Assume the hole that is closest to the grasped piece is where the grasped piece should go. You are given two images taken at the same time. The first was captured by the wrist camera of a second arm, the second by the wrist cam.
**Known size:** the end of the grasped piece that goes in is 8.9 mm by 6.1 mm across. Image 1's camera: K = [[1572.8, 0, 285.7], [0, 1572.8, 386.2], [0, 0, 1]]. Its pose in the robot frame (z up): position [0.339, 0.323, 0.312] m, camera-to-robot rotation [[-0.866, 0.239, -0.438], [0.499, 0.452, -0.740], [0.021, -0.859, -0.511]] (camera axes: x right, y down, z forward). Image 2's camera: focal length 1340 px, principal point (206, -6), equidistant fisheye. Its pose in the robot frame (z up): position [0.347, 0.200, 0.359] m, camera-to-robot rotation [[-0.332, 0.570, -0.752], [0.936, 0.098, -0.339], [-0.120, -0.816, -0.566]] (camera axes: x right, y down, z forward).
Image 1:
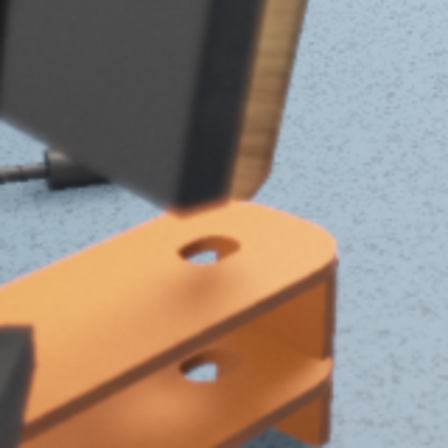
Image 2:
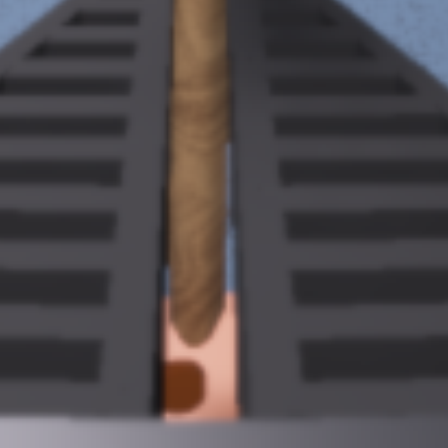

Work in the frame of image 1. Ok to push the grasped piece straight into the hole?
No. Swing the grasped piece's top 10.7° left, pivoting on its leading end. Twist it 29.7° counterclockwise, as seen from its top. Move the grasped piece 3.6 mm left and 1.4 mm to the far side. Then slide it straight in.
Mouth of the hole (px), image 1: (209, 249)
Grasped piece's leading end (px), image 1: (234, 196)
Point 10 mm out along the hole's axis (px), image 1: (208, 185)
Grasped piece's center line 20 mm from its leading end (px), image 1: (262, 61)
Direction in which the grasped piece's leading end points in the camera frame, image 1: [-0.21, 0.85, 0.48]
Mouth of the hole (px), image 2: (179, 386)
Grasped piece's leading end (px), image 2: (197, 335)
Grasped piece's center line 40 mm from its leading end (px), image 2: (199, 80)
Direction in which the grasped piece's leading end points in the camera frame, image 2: [-0.01, 0.89, 0.45]
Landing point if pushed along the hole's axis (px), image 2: (205, 376)
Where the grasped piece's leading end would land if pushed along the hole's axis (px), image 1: (234, 253)
